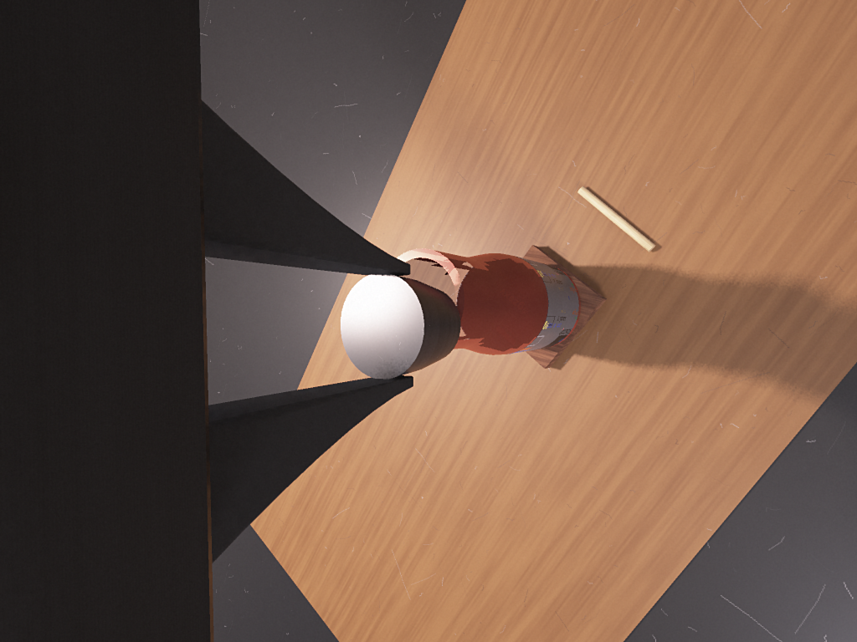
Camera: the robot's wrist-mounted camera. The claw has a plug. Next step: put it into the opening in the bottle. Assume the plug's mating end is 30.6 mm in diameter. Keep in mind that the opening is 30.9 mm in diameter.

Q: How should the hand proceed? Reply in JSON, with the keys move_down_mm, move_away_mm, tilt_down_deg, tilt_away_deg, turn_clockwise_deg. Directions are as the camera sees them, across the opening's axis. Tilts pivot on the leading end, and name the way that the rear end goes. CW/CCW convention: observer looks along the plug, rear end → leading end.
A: {"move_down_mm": -8.6, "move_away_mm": 5.0, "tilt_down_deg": 0, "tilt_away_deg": 0, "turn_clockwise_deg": 0}
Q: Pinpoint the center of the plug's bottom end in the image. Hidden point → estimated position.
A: [428, 324]
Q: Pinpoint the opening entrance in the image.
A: [418, 300]
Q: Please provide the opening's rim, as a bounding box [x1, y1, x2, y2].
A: [384, 257, 455, 343]
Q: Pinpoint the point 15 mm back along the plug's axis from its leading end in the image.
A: [403, 325]
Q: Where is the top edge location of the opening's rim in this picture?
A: [419, 257]
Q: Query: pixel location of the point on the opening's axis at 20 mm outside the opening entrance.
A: [383, 299]
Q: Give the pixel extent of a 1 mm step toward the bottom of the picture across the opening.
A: 2.8
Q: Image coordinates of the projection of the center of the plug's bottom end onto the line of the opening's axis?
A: [416, 300]
